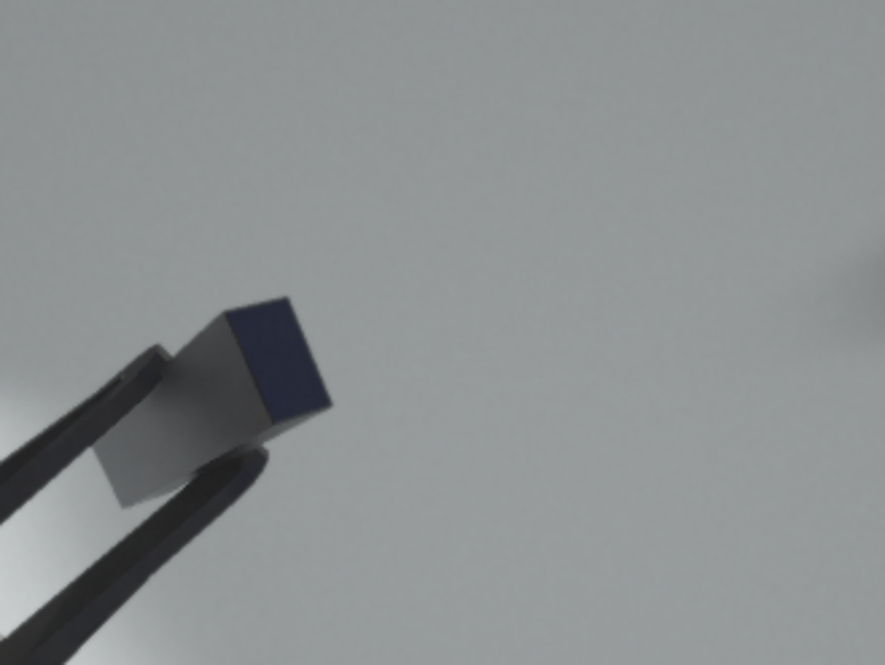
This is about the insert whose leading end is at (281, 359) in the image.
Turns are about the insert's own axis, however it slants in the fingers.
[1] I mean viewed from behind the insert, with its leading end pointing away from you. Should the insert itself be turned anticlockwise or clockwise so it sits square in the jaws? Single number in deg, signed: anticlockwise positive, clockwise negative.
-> -28
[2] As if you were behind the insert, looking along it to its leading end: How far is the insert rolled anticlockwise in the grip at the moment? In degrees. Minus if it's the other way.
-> +28
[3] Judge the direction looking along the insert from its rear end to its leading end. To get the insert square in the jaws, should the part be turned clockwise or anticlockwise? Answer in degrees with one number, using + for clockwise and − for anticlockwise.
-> +28
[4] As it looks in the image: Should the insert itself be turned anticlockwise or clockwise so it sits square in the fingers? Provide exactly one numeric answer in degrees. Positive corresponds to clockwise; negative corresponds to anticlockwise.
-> -28
